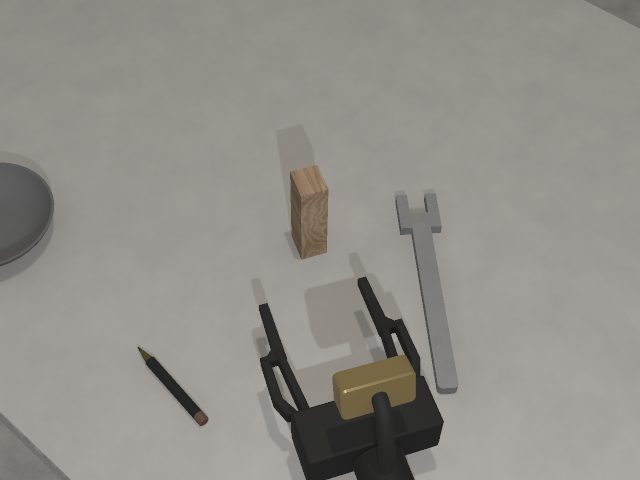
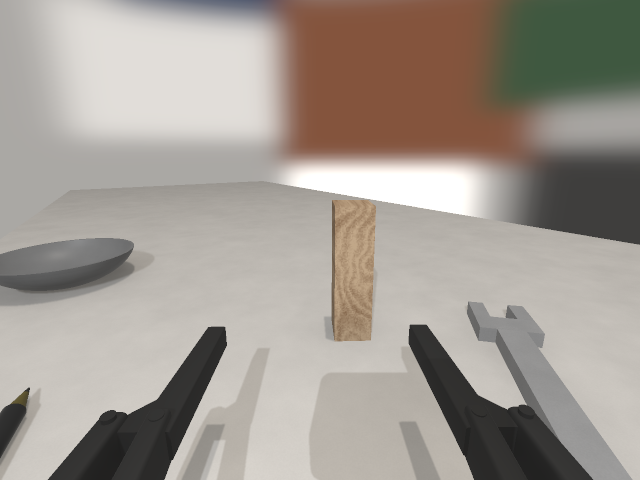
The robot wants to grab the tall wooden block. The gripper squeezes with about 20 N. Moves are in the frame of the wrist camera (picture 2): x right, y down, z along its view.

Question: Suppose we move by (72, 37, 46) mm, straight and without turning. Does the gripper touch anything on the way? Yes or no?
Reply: Yes

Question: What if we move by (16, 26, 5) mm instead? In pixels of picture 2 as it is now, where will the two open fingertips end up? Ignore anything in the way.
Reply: (260, 383) and (436, 381)

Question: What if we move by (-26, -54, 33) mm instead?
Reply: (198, 229) and (350, 228)

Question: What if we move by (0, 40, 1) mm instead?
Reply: (227, 414) and (408, 412)

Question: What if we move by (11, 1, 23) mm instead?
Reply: (256, 325) and (416, 323)
